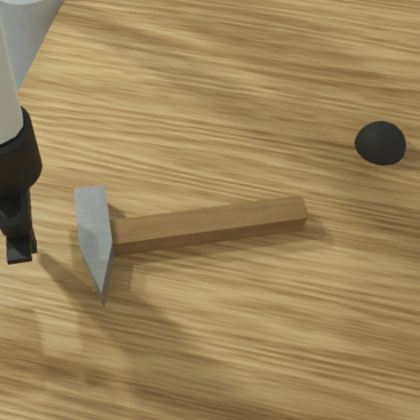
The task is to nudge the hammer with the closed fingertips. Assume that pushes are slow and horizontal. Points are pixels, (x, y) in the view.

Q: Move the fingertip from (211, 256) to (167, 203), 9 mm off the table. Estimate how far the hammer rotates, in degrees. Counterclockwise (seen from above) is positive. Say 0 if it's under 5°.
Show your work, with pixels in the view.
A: In the view, it goes mostly up.
The center of mass is at (106, 234).
The push's line passes right of the center of mass.
Pushing up, right of the center of mass, turns it counterclockwise.
Answer: 34
